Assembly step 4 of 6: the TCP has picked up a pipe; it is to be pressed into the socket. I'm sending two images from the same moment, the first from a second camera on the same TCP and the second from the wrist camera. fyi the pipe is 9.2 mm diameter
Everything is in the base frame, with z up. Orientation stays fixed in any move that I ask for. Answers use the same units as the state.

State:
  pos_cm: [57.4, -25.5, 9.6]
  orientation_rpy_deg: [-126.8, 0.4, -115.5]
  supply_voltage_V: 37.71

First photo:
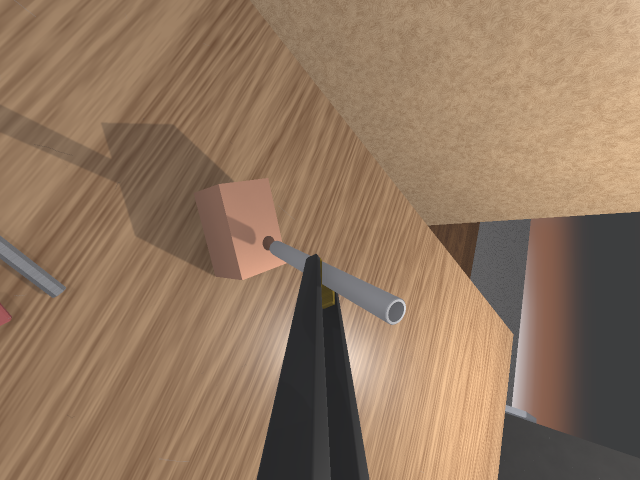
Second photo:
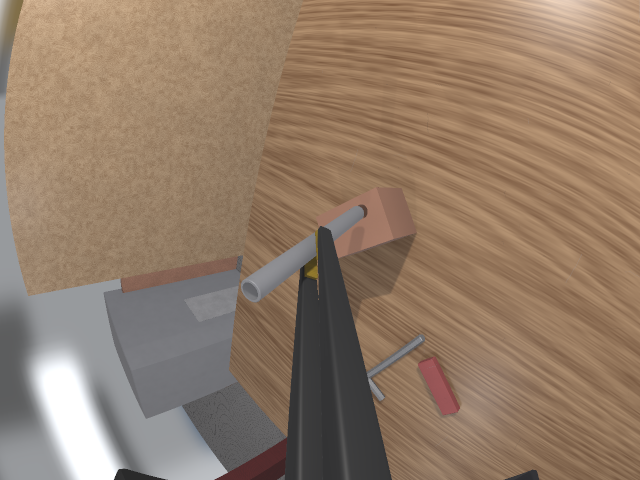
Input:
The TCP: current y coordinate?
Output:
-25.5
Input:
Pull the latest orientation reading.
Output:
[-126.8, 0.4, -115.5]
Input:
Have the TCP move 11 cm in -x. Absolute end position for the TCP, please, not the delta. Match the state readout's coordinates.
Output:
[46.4, -25.5, 9.6]
